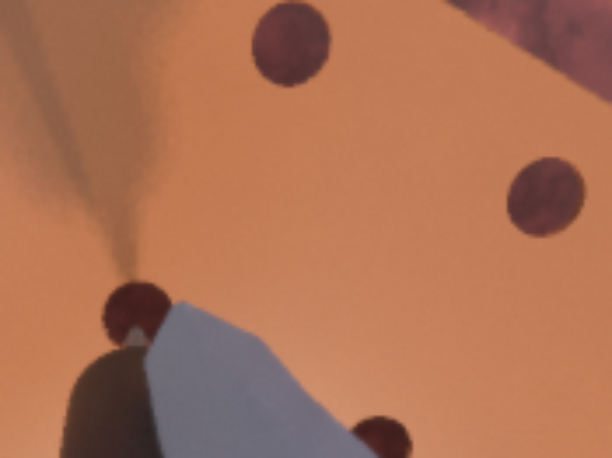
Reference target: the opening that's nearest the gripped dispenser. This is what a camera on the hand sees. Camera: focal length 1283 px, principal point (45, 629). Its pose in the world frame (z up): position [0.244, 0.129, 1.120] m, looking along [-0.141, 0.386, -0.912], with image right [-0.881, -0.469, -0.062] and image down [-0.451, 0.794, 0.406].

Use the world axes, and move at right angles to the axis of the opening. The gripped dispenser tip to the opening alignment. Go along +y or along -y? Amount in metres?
-y, 0.0004 m
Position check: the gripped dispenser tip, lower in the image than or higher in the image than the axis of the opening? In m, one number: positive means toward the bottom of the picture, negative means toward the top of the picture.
0.0003
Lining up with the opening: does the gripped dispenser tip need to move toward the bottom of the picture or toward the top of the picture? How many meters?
Up, 0.0003 m
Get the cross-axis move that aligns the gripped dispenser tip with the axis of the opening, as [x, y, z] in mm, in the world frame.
[-0.1, -0.4, 0.0]
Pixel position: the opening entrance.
(138, 317)
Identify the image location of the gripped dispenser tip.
(136, 332)
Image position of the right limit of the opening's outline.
(174, 318)
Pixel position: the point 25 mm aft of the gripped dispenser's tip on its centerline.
(136, 380)
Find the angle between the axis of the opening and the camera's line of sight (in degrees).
10.4°
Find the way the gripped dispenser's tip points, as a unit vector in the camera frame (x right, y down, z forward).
[0.06, -0.43, 0.90]
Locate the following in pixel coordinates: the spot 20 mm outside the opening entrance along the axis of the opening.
(138, 347)
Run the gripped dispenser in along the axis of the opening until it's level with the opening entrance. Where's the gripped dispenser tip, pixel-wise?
(136, 319)
